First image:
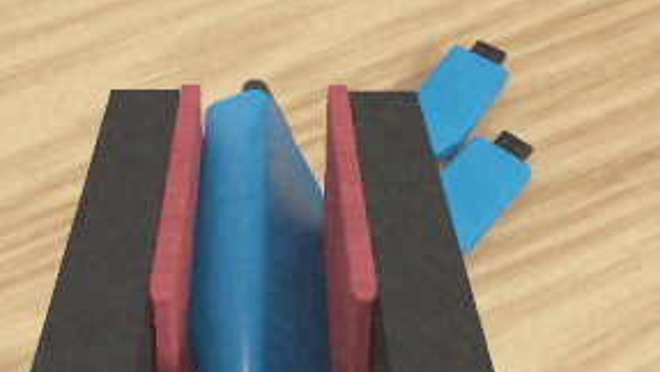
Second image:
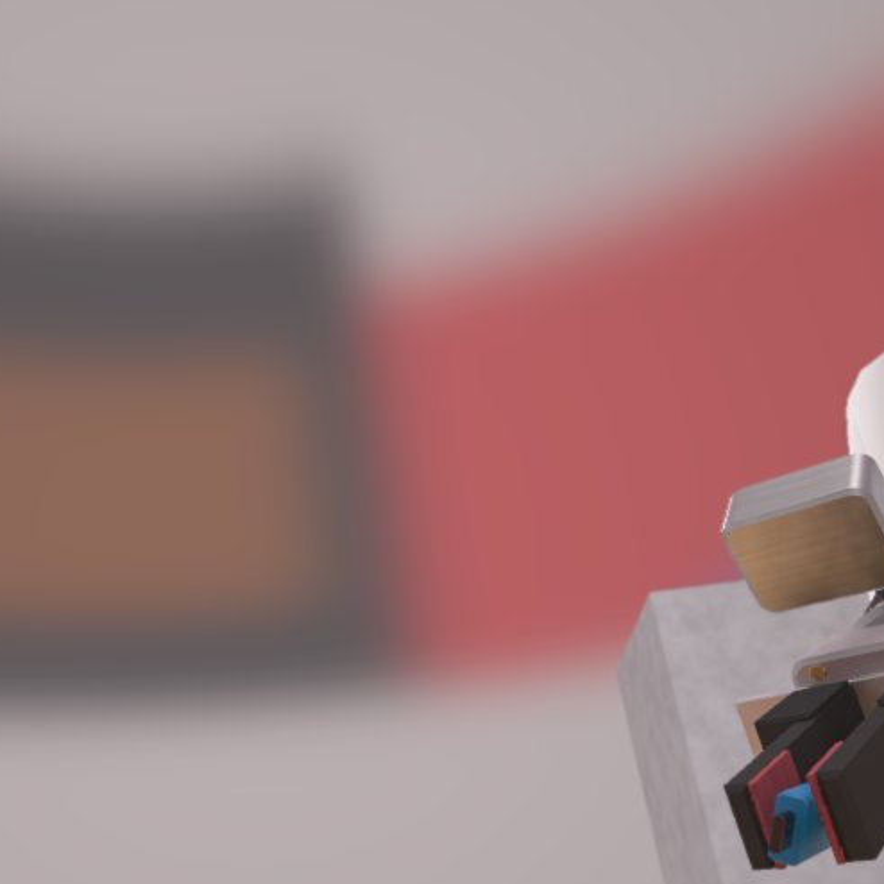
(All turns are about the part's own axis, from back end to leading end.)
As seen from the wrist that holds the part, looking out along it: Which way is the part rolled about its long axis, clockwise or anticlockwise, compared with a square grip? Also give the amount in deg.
anticlockwise, 24°
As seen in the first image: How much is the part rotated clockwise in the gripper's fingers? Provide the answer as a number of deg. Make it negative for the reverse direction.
-24
